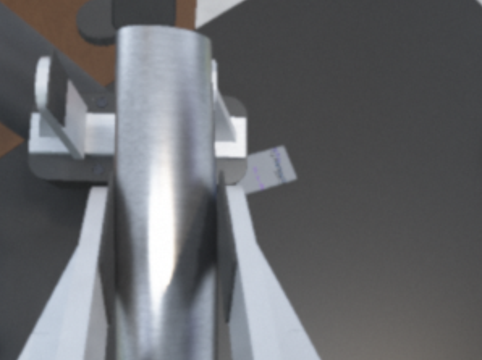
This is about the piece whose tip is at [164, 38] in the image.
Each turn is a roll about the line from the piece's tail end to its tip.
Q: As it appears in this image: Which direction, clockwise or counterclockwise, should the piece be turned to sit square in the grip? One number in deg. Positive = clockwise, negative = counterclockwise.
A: -22
